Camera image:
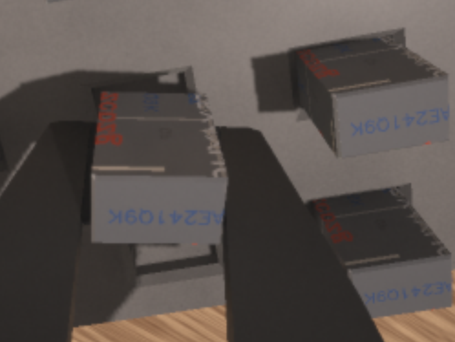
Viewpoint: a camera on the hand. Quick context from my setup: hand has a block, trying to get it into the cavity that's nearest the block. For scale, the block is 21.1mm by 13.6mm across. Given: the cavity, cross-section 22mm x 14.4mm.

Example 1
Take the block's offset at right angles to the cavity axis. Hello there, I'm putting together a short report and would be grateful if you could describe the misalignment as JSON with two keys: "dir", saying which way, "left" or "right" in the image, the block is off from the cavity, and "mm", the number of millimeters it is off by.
{"dir": "right", "mm": 2.1}

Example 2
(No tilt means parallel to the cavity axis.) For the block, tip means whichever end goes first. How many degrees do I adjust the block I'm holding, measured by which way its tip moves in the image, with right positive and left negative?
1.8°

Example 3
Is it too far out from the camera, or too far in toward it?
Too far in toward the camera, 3.5 mm.

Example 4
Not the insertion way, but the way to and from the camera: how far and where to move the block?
3.5 mm farther from the camera

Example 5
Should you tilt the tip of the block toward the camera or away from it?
away

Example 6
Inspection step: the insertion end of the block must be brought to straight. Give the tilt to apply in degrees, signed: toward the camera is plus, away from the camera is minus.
-5.8°

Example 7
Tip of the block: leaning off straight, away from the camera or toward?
Toward

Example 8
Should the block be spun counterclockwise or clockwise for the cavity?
Counterclockwise

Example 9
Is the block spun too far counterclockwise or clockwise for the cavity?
Clockwise
